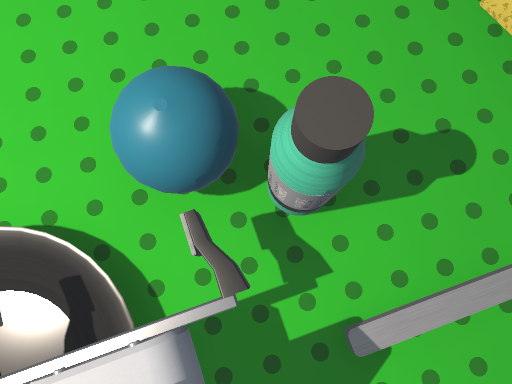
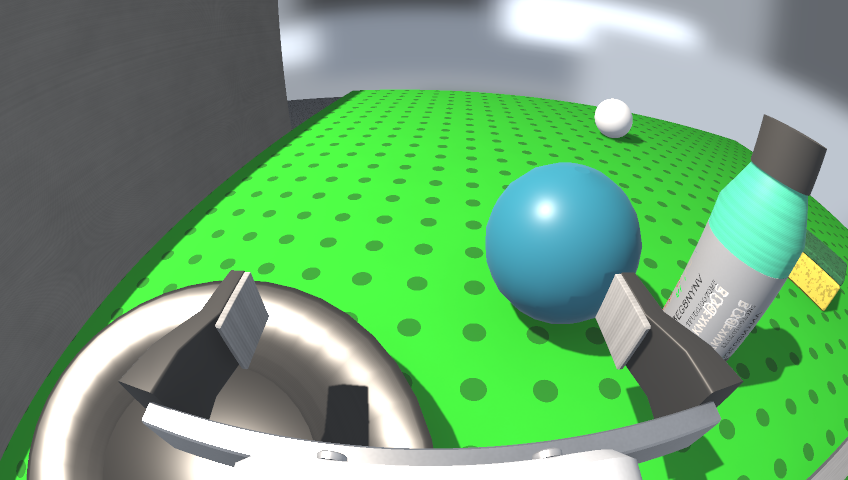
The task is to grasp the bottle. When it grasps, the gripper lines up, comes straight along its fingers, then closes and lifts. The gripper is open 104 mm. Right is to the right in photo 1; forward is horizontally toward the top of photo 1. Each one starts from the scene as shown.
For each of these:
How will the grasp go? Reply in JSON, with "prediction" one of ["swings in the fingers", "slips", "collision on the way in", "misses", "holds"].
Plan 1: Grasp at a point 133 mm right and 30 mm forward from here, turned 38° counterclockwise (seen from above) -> {"prediction": "misses"}
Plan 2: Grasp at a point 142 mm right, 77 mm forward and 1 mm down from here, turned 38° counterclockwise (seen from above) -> {"prediction": "collision on the way in"}
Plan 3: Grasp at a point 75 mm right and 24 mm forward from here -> {"prediction": "collision on the way in"}
